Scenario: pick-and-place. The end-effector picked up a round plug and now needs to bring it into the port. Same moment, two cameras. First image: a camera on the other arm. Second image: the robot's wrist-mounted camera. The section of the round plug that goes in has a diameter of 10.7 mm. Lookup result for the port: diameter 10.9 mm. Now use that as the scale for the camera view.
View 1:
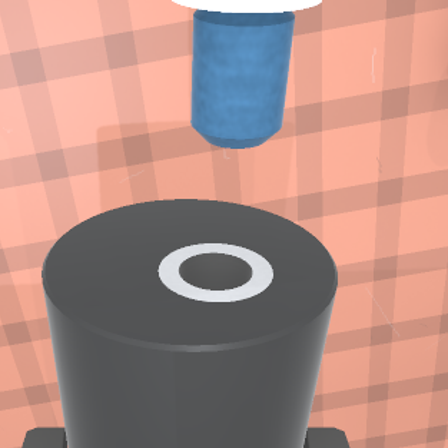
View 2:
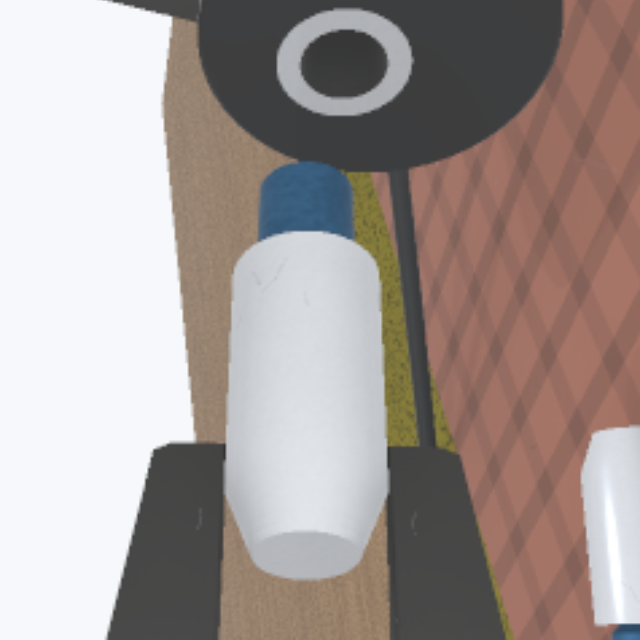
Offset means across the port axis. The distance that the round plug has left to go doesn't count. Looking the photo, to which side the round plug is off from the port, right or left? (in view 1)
Right

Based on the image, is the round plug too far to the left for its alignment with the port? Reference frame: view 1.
No

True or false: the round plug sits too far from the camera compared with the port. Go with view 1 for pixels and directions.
False

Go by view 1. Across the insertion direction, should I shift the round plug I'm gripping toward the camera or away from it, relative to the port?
I should shift it away from the camera.

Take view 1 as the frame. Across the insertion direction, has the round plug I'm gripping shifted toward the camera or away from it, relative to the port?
It has shifted toward the camera.
